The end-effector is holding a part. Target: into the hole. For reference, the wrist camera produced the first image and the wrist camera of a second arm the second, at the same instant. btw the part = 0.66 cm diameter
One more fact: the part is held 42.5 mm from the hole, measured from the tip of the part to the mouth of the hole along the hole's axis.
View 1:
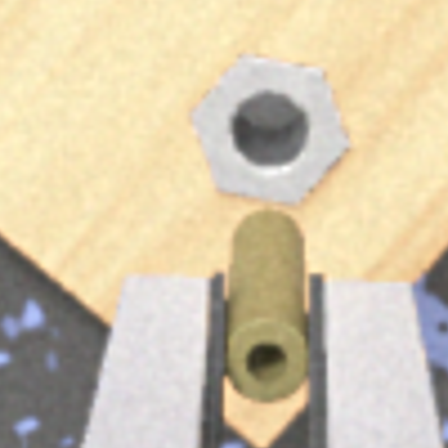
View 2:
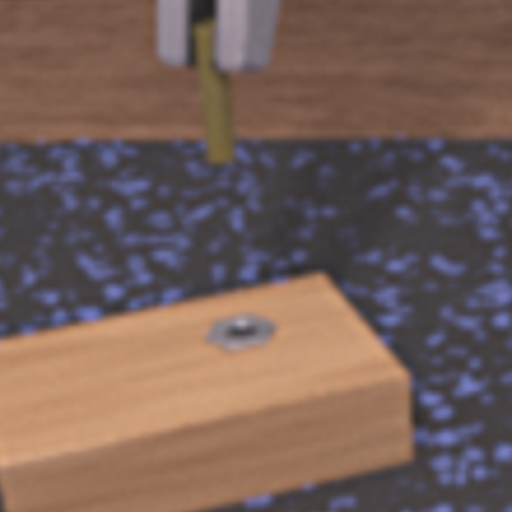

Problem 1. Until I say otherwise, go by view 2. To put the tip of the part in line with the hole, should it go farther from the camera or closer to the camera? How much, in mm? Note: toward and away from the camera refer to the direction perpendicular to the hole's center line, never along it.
Closer, 0.1 mm
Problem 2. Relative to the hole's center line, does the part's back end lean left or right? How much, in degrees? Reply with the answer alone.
0°
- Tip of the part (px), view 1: [268, 244]
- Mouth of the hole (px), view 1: [270, 132]
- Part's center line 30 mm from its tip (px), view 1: [266, 359]
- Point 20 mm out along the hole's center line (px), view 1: [268, 180]
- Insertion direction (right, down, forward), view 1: [0.02, -0.14, 0.99]
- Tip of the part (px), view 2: [222, 158]
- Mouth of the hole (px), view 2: [240, 329]
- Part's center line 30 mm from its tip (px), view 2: [208, 27]
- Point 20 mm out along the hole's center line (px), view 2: [232, 251]
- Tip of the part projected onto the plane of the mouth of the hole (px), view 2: [240, 329]
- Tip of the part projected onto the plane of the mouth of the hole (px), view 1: [270, 132]
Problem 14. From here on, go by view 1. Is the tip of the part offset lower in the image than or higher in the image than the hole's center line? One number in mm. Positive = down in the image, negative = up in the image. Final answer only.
0.0
